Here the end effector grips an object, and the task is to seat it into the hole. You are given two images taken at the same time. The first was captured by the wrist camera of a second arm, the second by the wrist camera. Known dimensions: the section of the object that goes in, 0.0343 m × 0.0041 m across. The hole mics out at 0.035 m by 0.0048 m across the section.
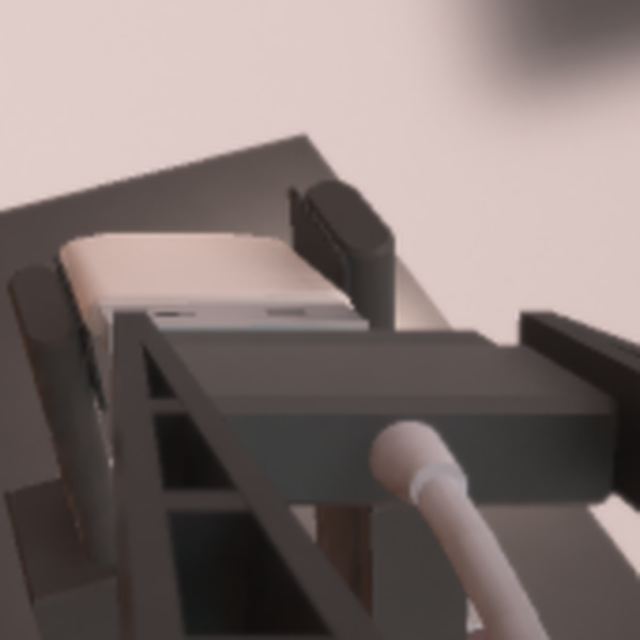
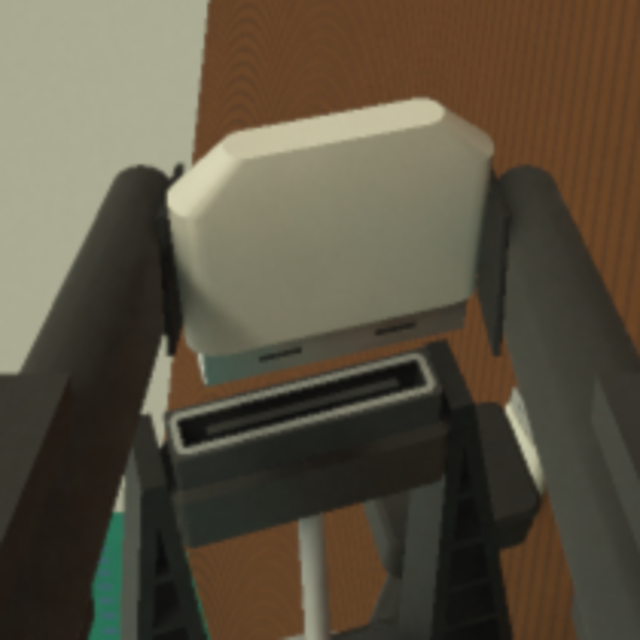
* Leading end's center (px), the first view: (238, 337)
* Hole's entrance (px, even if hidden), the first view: (311, 363)
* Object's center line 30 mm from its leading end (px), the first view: (174, 259)
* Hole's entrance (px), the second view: (303, 402)
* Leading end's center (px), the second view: (333, 346)
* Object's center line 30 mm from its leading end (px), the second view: (334, 169)
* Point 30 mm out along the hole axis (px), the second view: (294, 265)
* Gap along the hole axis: 14.9 mm
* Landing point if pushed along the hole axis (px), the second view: (335, 408)
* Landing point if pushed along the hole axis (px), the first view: (276, 381)
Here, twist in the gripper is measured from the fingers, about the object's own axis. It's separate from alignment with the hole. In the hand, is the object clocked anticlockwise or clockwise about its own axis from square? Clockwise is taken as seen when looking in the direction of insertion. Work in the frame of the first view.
Anticlockwise
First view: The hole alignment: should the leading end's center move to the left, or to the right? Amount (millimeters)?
Right, 3.9 mm
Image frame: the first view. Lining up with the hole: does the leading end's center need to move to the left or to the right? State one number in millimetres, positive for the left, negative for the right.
-3.9
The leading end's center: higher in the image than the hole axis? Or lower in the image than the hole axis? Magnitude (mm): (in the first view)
Lower, 2.2 mm
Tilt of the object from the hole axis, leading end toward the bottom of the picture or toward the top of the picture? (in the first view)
Down
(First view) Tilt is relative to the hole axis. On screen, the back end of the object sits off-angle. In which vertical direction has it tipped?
Up
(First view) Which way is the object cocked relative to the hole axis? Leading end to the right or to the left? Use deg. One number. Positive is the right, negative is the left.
2
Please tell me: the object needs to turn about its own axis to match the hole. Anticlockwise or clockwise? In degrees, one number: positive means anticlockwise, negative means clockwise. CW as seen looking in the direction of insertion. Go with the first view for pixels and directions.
0
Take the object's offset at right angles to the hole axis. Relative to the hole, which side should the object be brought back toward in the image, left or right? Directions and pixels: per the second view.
Left
